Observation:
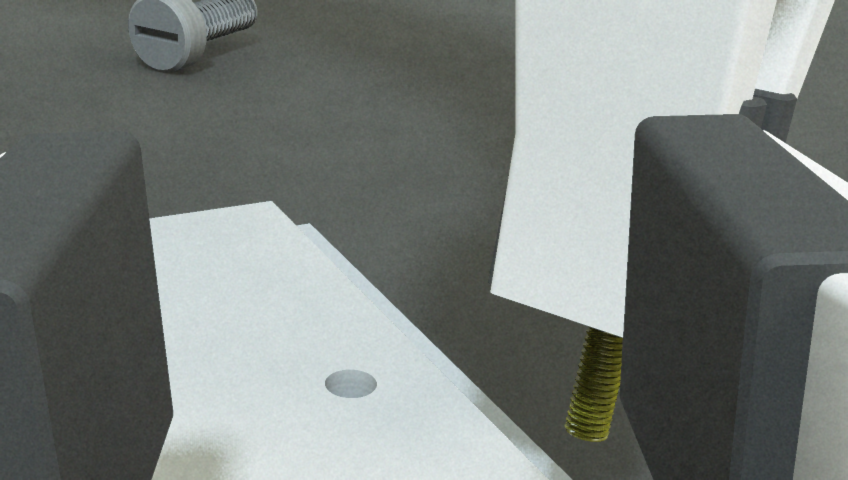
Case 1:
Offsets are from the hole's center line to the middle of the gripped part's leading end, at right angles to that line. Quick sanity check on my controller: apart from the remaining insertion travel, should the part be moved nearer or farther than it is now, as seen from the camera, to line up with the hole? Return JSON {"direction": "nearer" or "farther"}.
{"direction": "farther"}
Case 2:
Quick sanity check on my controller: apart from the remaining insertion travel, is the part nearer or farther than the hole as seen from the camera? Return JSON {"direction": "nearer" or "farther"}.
{"direction": "nearer"}
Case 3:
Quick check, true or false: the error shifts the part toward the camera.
True
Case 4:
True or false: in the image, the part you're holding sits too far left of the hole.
False
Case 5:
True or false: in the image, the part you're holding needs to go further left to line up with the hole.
True
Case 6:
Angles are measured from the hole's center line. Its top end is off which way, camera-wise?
Away from the camera.
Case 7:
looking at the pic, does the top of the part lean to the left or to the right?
right
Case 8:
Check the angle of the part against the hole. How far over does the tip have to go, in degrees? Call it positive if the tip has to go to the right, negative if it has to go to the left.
+5°
